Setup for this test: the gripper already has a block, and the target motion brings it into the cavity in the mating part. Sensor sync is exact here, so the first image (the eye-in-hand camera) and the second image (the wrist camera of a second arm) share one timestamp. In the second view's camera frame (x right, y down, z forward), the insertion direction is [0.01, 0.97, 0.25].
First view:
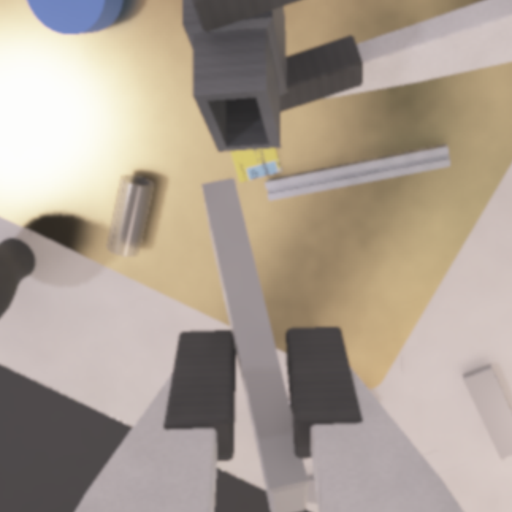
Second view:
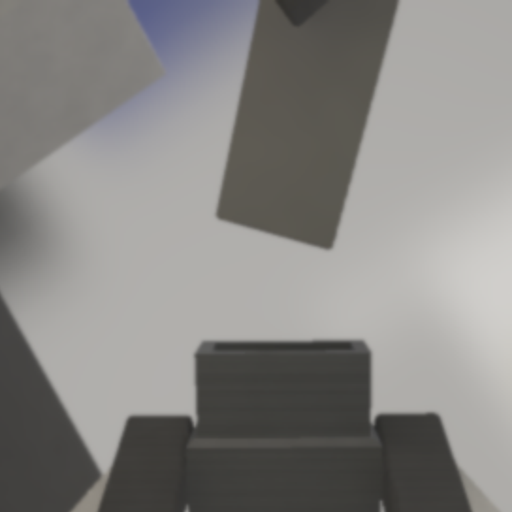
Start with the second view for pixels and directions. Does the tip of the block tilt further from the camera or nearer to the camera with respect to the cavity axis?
Further
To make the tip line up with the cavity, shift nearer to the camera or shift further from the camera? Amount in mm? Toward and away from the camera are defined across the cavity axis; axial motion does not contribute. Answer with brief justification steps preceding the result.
The second view: tip at [276, 231], cavity at [283, 346]
The first view: tip at [221, 206], cavity at [240, 123]
Let g be the gap along the axis, d the offset away from the second view's camera, and s the offset to the right in the second view
s ≈ -0.9 mm
In the second view it looks 16.6 mm out along the axis: 0.99 g + 0.14 d = 16.6
In the first view it looks -3.9 mm across the axis (right is positive): -0.99 d - 0.15 s = -3.9
Solving: g = 16.2 mm, d = 4.1 mm
Answer: Nearer, 4.1 mm
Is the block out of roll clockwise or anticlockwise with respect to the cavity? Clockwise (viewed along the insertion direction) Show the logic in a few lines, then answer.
Across its tip, its midline runs from [222, 216] to [329, 246]
Matched to the cavity, that would run from [221, 217] to [330, 244]
So it's rolled about 7° clockwise
Answer: Clockwise
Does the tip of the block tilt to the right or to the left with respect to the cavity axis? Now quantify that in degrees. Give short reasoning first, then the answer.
Tip at [276, 231]
20 mm back along its center line: [310, 88]
If it were straight, that would be at [274, 84]
The difference has a component of 34.9 px to the right
At about 7.27 px/mm, that's 34.9 / 7.27 = 4.8 mm
Its tail end leans asin(4.8 / 20) = 14° that way, so its tip points to the left
Answer: Left, 14°
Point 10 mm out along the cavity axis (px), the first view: [241, 172]
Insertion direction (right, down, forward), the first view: [-0.02, -0.99, 0.17]
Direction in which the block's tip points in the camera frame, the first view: [-0.21, -0.88, 0.42]
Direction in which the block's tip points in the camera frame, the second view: [-0.24, 0.86, 0.45]
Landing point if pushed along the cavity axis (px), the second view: [277, 342]
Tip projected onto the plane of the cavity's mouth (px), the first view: [220, 127]
